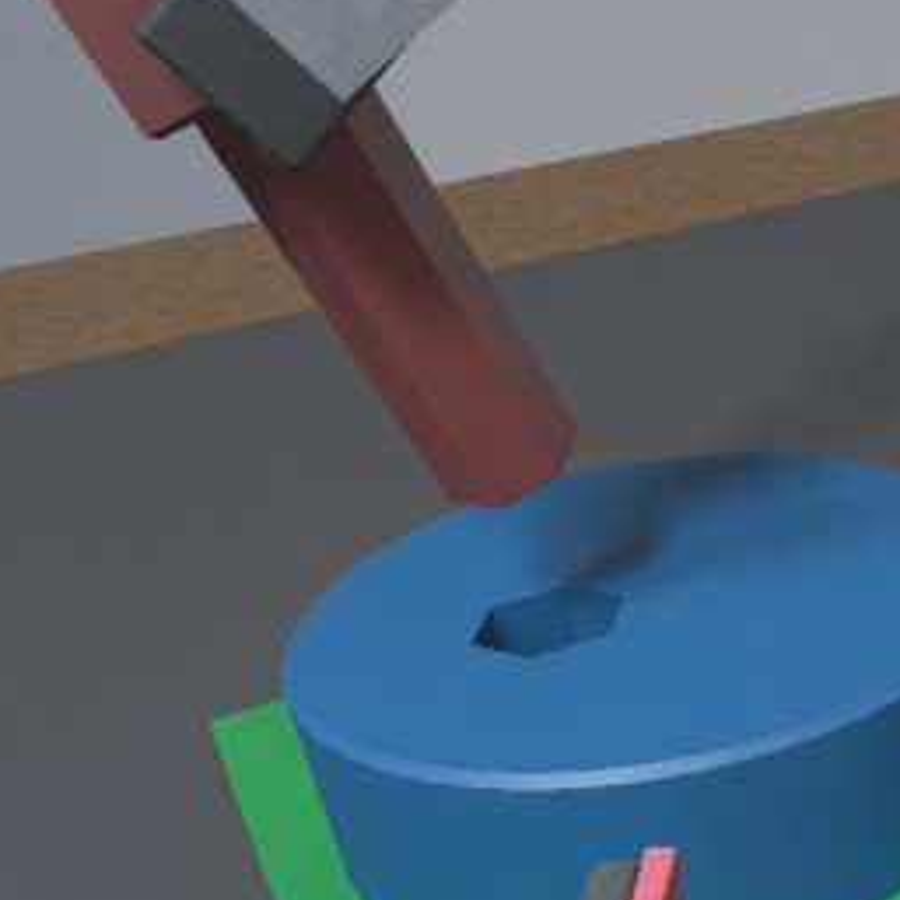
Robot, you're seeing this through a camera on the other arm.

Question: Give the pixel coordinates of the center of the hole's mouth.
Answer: [549, 620]

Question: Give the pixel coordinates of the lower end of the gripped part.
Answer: [517, 469]

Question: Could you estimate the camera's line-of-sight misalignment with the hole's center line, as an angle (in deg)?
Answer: 65 deg

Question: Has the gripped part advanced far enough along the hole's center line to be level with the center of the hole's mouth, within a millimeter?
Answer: No

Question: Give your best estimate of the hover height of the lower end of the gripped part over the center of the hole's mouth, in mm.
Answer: 19.2 mm

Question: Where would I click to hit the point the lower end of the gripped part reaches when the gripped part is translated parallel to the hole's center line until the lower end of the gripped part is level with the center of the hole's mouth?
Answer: [552, 615]

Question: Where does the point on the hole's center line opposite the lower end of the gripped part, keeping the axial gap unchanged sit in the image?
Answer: [514, 473]

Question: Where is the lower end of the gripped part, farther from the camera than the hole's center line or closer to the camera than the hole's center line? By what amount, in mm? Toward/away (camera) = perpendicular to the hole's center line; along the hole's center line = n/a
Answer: Farther, 1.1 mm

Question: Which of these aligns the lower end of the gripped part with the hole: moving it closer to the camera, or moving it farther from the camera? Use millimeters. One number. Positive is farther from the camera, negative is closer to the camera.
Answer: -1.1

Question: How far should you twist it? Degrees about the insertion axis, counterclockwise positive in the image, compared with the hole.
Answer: +7

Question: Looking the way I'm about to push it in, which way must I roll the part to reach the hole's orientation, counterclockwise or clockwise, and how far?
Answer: Counterclockwise, 7°.

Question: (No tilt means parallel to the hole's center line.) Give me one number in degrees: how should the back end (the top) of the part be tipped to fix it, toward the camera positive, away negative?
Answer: -5°

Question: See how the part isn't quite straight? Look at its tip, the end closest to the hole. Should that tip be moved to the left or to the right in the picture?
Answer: Left

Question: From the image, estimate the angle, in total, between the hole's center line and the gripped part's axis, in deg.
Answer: 18 deg
